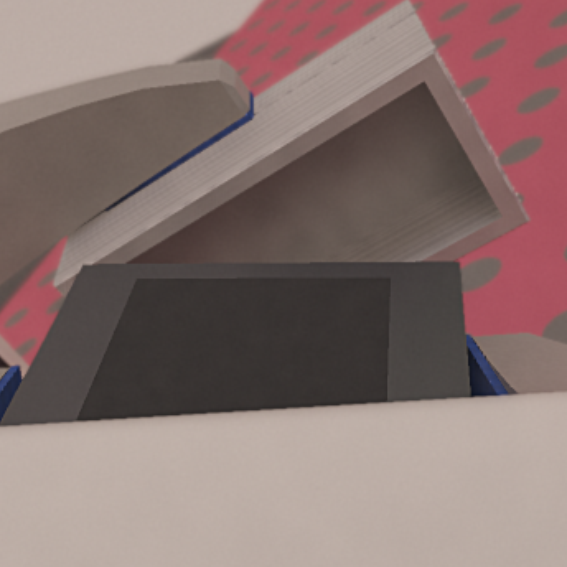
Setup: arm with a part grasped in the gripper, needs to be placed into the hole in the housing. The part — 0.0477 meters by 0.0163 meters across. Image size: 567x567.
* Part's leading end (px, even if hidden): (269, 311)
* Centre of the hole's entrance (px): (284, 255)
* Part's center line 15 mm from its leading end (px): (255, 380)
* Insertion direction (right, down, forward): [0.04, -0.56, 0.83]
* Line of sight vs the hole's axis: 29 degrees
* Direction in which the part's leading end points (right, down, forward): [0.18, -0.58, 0.80]
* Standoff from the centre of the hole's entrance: 7 mm
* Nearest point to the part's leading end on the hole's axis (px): (285, 280)
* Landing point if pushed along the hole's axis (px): (268, 285)
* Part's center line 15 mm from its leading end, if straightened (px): (272, 378)
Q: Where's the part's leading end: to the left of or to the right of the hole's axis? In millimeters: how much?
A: 2 mm left
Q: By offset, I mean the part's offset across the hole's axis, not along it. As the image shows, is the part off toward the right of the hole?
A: No
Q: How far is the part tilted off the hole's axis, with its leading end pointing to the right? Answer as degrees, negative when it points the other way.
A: +8
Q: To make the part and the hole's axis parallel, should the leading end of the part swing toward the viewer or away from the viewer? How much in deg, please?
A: 1 degree away
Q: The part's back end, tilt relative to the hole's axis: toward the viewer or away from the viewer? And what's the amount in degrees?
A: 1 degree away
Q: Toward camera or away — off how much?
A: 5 mm away from the camera.
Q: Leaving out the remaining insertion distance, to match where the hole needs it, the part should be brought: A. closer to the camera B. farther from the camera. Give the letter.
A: A
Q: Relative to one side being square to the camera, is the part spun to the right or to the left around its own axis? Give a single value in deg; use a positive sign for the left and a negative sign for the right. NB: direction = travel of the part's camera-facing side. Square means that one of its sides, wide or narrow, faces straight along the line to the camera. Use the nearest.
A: +14
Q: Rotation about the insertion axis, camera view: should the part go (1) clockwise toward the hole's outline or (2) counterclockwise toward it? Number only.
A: 2
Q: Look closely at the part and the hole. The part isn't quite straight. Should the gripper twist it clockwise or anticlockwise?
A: anticlockwise
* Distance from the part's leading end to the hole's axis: 5 mm
